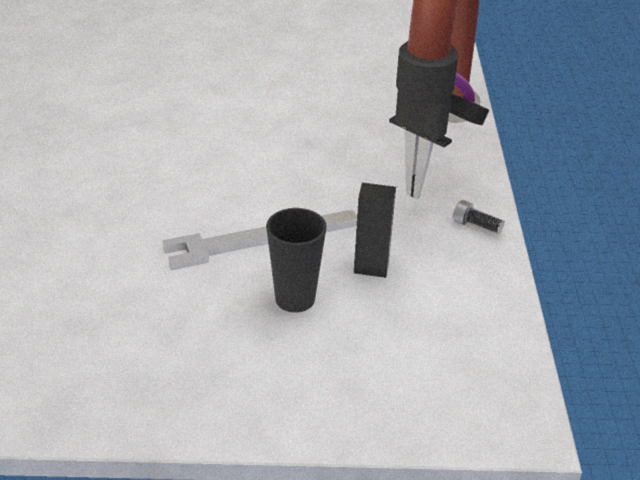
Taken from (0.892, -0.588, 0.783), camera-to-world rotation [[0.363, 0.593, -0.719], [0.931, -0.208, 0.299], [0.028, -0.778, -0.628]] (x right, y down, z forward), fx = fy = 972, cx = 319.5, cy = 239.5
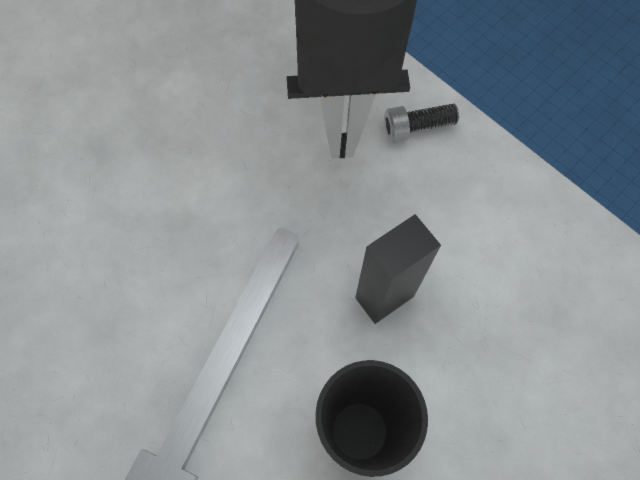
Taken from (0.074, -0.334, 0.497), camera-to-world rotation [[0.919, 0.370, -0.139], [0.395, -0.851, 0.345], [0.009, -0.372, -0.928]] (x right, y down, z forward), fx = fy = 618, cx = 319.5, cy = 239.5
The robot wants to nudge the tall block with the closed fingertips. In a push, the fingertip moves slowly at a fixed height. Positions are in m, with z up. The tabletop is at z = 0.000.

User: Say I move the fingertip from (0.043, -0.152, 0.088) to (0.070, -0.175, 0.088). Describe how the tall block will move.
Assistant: It starts to tip over.
